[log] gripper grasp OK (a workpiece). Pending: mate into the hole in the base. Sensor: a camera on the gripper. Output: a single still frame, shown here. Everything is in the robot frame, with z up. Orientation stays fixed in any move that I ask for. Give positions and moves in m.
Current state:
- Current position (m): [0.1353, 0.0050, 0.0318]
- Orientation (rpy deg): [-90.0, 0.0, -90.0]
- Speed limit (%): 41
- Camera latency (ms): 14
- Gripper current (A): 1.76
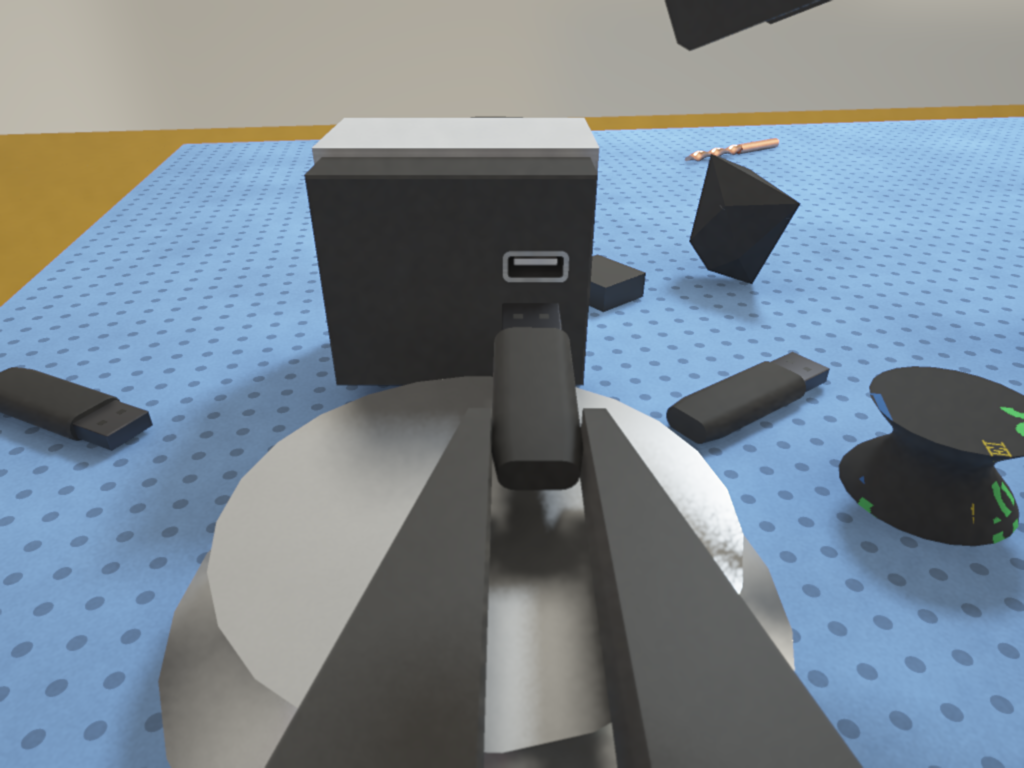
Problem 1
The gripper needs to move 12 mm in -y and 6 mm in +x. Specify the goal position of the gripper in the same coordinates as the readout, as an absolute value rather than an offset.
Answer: [0.1413, -0.0070, 0.0318]
